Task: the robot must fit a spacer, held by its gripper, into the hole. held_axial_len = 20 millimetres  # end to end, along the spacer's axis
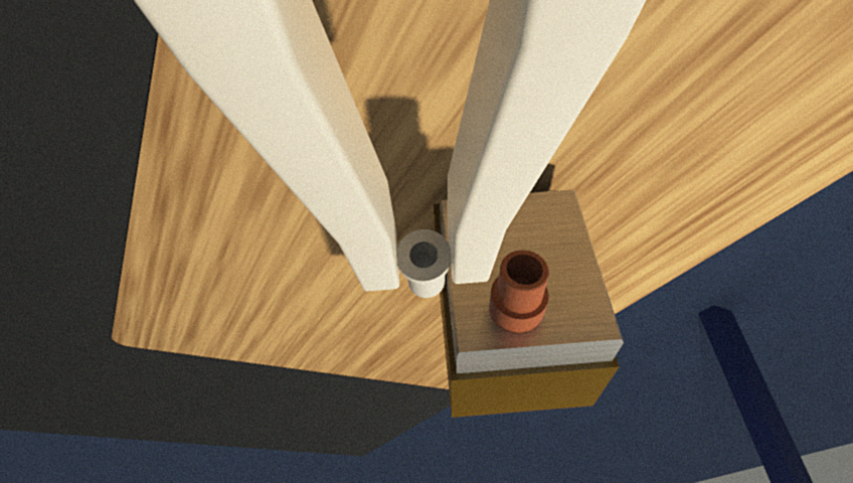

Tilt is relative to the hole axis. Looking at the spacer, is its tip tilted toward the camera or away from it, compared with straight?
away

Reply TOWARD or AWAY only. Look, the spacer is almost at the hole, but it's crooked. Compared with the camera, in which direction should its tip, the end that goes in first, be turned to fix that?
TOWARD

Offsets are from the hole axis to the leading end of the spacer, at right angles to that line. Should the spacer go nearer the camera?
No

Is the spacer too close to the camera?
Yes.

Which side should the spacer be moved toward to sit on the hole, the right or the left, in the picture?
right

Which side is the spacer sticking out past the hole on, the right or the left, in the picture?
left

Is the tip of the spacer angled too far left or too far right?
Too far left

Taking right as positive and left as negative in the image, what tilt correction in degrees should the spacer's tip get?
2°
